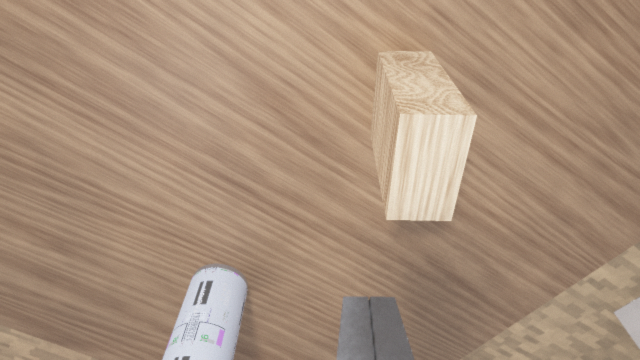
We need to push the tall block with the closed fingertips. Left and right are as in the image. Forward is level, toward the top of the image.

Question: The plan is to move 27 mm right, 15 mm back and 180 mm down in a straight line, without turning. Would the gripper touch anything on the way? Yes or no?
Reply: Yes
